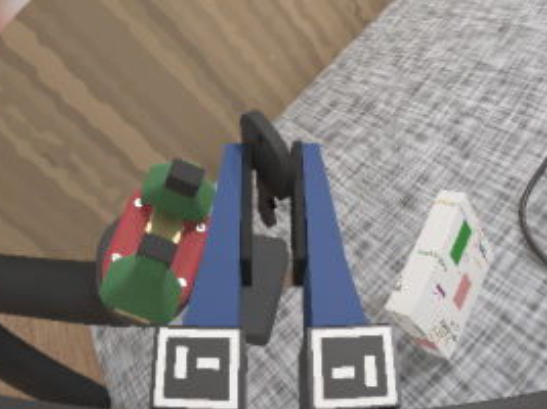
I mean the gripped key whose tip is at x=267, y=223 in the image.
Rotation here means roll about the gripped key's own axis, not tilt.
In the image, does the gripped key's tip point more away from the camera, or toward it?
Away

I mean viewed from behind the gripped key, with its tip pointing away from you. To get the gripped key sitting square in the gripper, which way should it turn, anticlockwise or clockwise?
Clockwise

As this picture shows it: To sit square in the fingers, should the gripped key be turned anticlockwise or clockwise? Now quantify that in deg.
31 deg clockwise

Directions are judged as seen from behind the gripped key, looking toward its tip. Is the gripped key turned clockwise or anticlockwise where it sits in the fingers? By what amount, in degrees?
31 deg anticlockwise
